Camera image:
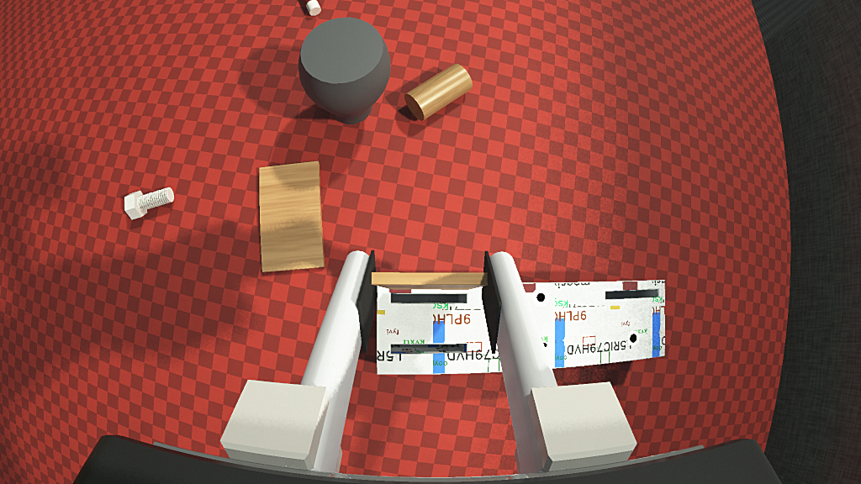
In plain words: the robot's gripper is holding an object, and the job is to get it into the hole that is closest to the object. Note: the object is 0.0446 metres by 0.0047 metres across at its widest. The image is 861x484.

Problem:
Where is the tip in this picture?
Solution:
(429, 285)

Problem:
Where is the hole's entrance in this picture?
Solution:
(429, 298)

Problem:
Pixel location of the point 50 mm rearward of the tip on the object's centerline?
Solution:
(429, 281)

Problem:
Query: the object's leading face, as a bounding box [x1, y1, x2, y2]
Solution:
[390, 281, 468, 289]

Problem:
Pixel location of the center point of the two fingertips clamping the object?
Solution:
(429, 274)

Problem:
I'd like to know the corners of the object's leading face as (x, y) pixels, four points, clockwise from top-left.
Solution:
(390, 281), (468, 281), (468, 289), (390, 289)

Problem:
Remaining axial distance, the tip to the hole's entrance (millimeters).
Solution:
Can't tell exactly when looking along the axis: roughly 0 to 16 mm. A side view would settle it.

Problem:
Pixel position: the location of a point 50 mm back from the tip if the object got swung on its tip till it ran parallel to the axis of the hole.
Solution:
(440, 282)

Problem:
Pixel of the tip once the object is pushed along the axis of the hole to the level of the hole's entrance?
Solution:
(427, 286)

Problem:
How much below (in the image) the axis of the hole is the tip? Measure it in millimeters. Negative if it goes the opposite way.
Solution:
-7

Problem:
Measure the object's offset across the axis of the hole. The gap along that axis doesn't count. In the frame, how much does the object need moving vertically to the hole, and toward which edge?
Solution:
7 mm, toward the bottom edge

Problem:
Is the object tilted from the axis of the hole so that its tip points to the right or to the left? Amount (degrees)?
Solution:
right, 5.5°

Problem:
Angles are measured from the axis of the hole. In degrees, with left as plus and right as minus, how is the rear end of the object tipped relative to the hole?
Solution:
+5.5°
